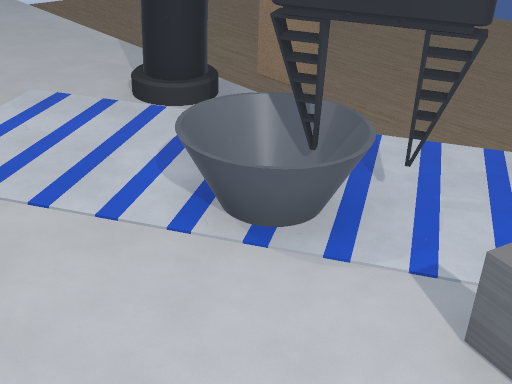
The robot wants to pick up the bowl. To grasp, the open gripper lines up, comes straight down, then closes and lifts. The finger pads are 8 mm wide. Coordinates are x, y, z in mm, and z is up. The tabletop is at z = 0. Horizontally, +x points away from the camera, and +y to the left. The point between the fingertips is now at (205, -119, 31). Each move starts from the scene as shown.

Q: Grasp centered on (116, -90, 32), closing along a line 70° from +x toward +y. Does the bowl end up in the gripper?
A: No

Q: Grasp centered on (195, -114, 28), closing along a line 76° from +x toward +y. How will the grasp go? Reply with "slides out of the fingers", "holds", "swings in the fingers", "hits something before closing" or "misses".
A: swings in the fingers

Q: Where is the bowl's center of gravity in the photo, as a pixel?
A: (273, 167)
